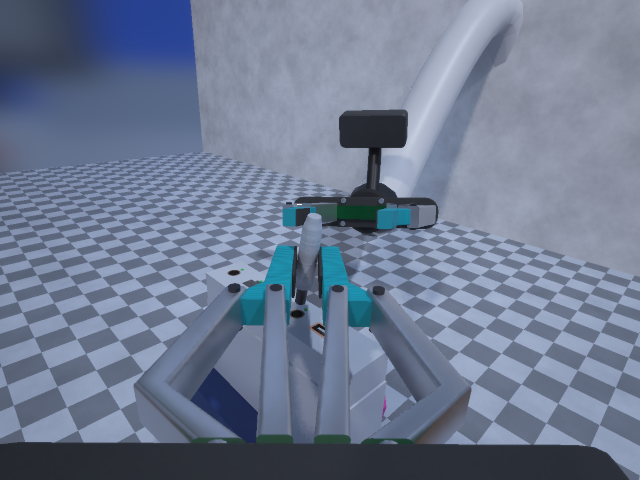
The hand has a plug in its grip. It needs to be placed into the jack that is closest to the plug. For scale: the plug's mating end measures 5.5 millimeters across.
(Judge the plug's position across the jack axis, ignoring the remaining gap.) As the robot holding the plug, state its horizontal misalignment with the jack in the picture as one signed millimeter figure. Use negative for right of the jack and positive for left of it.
-1 mm
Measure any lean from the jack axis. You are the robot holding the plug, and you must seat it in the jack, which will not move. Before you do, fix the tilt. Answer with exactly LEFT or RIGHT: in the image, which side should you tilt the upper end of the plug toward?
LEFT
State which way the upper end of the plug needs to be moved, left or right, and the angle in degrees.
Left, 7.0 degrees
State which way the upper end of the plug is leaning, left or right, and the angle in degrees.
Right, 7.0 degrees
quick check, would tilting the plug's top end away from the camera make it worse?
no
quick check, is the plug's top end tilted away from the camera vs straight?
no
